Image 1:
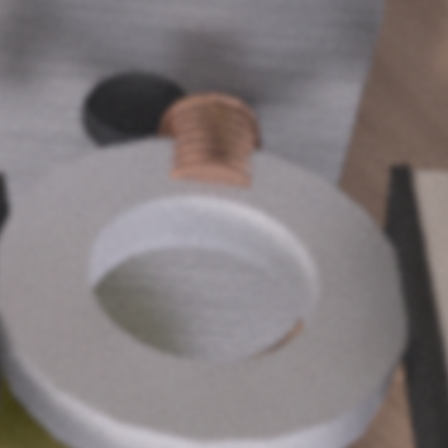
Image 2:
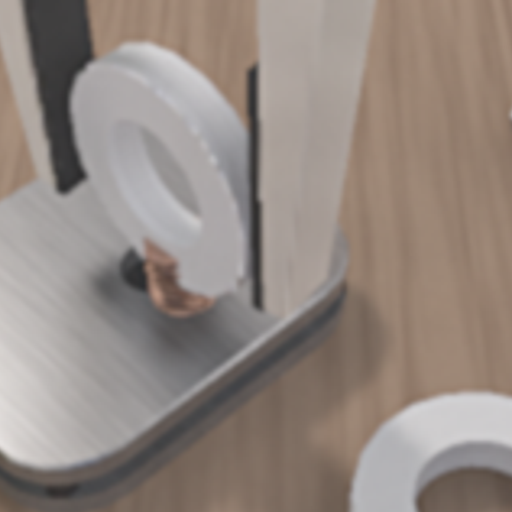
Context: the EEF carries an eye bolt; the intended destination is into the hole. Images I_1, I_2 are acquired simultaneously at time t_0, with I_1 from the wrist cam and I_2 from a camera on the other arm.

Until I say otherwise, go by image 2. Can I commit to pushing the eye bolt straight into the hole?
No. Swing the eye bolt's tail end 3° closer to the camera, pivoting on its tip. Move the eye bolt 3.8 mm left and 6.1 mm farther from the camera. Then slide it straight in.
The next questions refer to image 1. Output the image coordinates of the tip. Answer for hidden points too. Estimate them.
(210, 132)
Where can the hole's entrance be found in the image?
(137, 116)
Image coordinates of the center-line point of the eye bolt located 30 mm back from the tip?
(195, 370)
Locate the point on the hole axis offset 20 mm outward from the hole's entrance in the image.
(131, 267)
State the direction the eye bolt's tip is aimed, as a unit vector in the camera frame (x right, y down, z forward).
[0.04, -0.66, 0.75]
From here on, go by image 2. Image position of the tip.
(184, 292)
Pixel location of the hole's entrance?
(156, 265)
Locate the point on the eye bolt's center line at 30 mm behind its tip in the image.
(164, 126)
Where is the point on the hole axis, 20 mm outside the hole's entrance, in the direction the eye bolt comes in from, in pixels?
(145, 165)
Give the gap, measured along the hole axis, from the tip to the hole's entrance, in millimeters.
0.4 mm
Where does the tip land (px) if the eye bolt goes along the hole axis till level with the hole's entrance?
(185, 294)
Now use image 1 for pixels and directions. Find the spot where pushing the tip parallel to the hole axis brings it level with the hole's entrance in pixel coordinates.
(210, 129)
